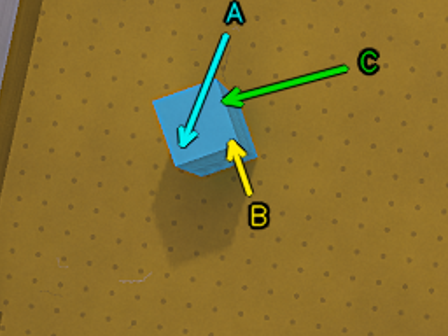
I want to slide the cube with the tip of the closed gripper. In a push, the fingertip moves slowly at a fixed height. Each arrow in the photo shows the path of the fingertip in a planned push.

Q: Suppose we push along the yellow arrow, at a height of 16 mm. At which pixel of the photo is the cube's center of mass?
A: [208, 131]

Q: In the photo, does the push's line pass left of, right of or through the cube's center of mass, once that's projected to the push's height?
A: Right of it

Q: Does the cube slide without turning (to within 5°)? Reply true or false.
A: false
